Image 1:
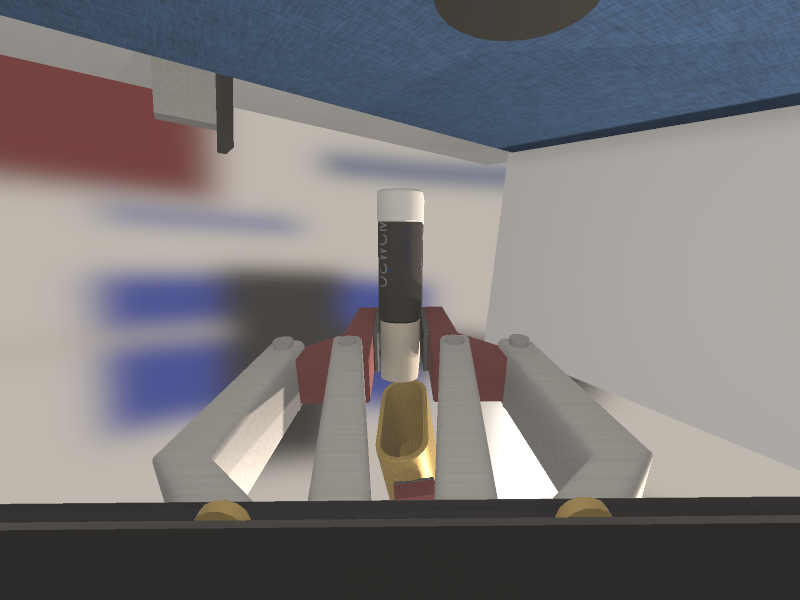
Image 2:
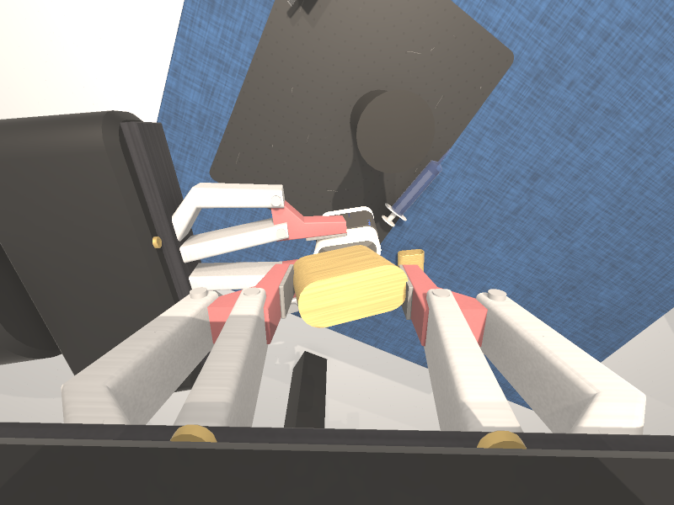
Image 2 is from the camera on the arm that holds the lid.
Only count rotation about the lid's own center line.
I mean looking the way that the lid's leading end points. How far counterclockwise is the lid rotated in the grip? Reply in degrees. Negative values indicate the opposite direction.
9
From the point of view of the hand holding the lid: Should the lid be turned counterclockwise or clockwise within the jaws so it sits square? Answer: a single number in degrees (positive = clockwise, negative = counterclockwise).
9
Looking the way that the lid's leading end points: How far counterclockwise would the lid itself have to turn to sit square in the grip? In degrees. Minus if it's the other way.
-9
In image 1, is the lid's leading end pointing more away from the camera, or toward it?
toward
